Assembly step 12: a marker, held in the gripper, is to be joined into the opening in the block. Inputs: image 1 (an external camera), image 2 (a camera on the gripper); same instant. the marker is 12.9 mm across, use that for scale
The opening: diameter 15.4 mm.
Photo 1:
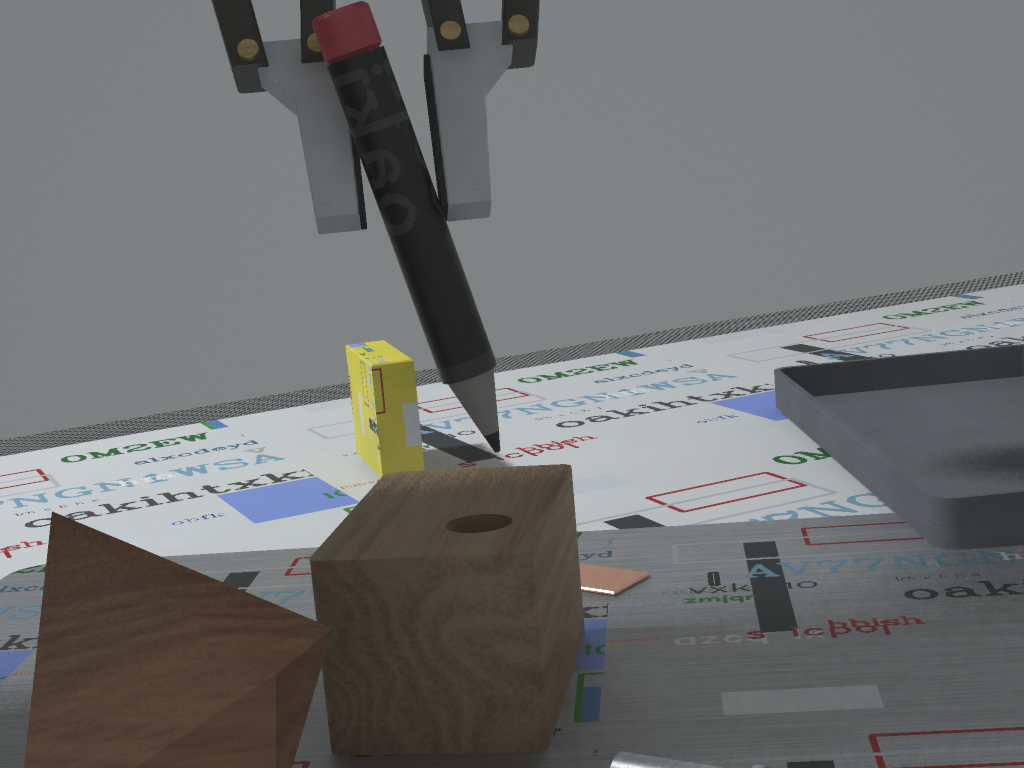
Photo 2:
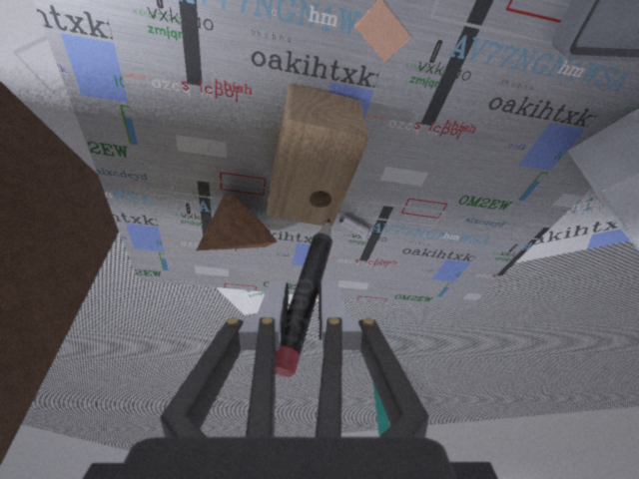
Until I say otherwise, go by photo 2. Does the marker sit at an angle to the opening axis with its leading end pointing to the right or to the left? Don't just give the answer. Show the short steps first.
Leading end at (329,219)
50 mm back along its center line: (309,280)
If it were straight, that would be at (332,283)
The difference has a component of 22.3 px to the left
At about 1.8 px/mm, that's 22.3 / 1.8 = 12.4 mm
Its tail end leans asin(12.4 / 50) = 14° that way, so its leading end points to the right
So: Right
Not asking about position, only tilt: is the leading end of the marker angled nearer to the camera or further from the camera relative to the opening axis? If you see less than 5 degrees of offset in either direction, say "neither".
neither
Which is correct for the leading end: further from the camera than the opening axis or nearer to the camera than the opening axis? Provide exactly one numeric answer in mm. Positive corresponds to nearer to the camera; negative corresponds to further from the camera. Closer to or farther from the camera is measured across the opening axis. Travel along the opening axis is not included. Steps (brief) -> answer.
Photo 2: leading end at (329,219), opening at (320,199)
Photo 1: leading end at (497,451), opening at (479,523)
Let g be the gap along the axis, d the offset away from photo 2's camera, and s the offset to the right in photo 2
s ≈ 5.4 mm
In photo 2 it looks 13.0 mm out along the axis: 0.67 g + 0.75 d - 0.01 s = 13.0
In photo 1 it looks 15.5 mm out along the axis: 0.96 g - 0.27 d + 0.03 s = 15.5
Solving: g = 16.7 mm, d = 2.5 mm
So: -2.5
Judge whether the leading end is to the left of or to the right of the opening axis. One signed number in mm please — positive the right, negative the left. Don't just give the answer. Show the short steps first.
Leading end at (329,219), opening at (320,199)
Gap along the axis ≈ 16.7 mm
Pushed straight in, it lands at (328,202)
Its miss has a component of 7.9 px to the right
Scale that way ≈ 1.47 px/mm
Offset = 7.9 / 1.47 = 5.4 mm
So: 5.4
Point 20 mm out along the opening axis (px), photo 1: (471,437)
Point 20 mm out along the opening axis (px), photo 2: (320,220)
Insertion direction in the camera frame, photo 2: [-0.01, -0.76, 0.66]
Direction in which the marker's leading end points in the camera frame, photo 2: [0.24, -0.73, 0.64]
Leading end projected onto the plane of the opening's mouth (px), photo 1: (504,523)
